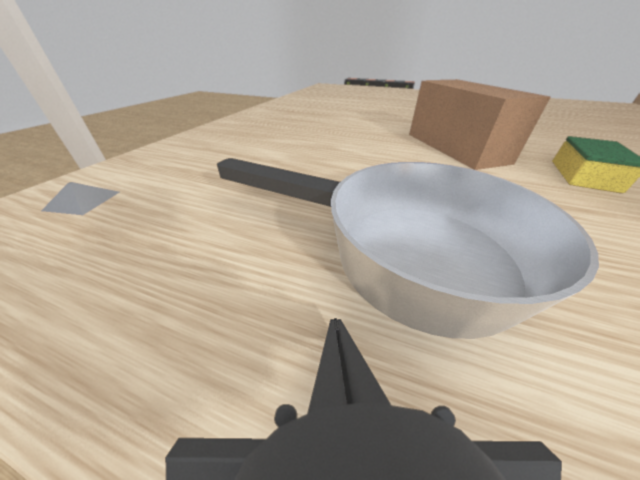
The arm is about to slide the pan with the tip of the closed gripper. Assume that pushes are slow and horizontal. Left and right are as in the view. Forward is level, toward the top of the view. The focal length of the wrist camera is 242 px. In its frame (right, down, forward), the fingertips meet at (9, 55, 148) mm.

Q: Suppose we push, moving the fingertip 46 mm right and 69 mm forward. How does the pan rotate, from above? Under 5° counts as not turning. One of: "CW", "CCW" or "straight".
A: CW
